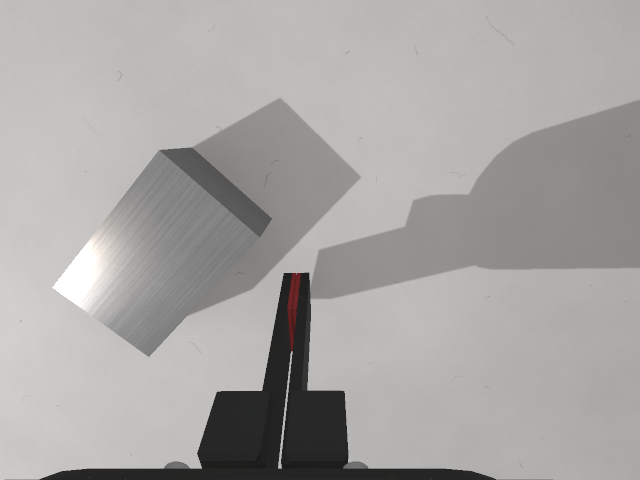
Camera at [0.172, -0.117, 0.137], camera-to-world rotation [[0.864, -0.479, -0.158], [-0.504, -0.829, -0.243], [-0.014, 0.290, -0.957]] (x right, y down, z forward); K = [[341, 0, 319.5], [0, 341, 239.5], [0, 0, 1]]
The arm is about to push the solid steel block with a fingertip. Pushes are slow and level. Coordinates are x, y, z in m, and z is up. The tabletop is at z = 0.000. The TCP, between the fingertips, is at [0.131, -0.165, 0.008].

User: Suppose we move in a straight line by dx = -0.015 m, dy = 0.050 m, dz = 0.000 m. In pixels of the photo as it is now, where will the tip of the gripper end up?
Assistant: [198, 209]

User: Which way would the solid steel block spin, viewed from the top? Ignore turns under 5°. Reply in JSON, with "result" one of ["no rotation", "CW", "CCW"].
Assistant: {"result": "CCW"}

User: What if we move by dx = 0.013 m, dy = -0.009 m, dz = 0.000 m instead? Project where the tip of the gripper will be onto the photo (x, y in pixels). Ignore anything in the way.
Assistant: [335, 296]
